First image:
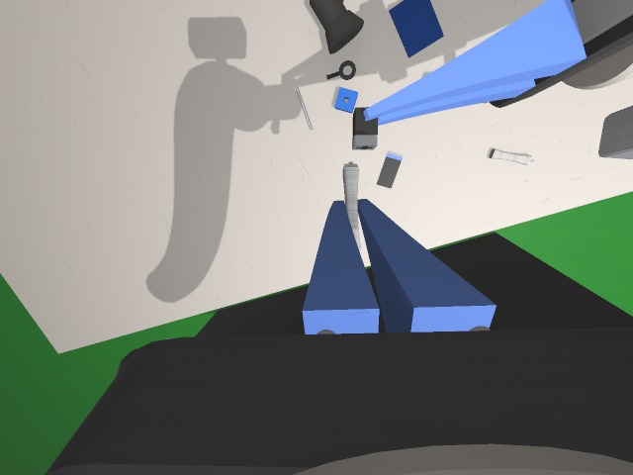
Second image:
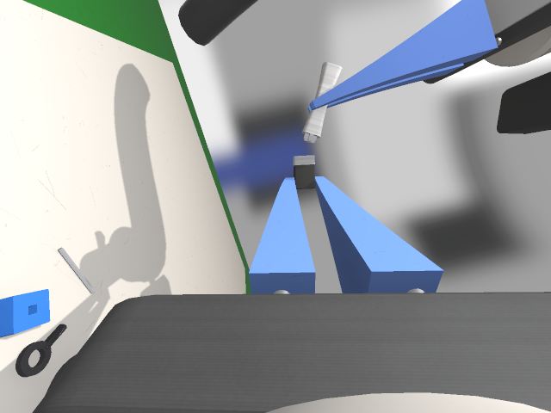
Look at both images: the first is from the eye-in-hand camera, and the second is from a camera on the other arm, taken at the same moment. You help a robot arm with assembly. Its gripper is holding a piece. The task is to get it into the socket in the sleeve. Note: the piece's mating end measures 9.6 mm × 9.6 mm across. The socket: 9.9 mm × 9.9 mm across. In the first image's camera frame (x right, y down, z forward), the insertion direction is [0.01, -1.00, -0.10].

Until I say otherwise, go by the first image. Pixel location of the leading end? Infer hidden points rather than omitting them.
(350, 164)
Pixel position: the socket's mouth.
(364, 147)
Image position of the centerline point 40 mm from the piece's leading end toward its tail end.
(351, 223)
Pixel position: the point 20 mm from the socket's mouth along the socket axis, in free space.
(363, 177)
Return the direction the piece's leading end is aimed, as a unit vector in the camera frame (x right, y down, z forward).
[0.02, -0.97, 0.23]
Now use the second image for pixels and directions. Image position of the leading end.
(308, 141)
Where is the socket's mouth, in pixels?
(303, 156)
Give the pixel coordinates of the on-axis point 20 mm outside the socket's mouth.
(302, 129)
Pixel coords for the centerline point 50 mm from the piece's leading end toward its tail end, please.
(328, 77)
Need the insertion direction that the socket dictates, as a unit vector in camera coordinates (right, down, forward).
[0.04, 0.99, 0.09]
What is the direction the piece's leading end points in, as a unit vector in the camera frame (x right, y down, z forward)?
[-0.28, 0.95, 0.12]
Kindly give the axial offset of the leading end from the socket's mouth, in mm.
12 mm
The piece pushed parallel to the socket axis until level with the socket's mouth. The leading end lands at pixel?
(309, 157)
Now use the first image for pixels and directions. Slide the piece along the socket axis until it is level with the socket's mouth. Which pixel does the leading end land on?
(350, 146)
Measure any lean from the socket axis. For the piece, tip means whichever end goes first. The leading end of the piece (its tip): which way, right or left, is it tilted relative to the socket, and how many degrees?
Left, 2°
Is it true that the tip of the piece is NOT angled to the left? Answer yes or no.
no
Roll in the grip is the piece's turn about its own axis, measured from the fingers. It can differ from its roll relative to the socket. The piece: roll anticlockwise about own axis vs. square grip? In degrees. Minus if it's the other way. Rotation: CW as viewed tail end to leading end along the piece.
2
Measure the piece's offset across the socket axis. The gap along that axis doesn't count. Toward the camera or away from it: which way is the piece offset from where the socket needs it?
Toward
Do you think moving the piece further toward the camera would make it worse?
Yes
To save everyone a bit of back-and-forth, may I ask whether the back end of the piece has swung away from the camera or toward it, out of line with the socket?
Toward
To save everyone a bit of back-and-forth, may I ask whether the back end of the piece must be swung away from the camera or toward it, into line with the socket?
Away
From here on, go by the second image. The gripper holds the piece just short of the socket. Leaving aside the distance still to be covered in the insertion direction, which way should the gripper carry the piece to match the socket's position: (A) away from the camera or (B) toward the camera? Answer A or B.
B
